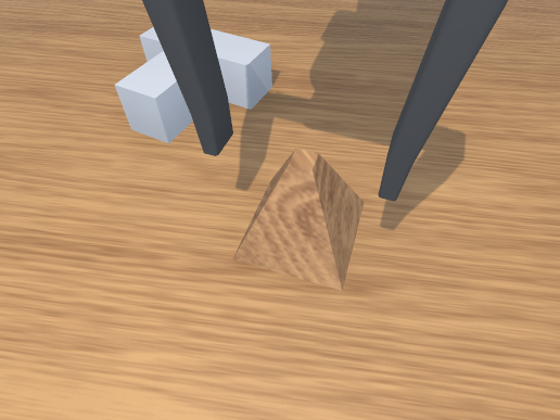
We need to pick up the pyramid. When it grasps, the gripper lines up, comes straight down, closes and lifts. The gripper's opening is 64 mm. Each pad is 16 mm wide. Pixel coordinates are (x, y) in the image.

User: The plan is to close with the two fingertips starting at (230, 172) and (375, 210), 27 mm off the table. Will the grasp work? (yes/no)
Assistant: yes
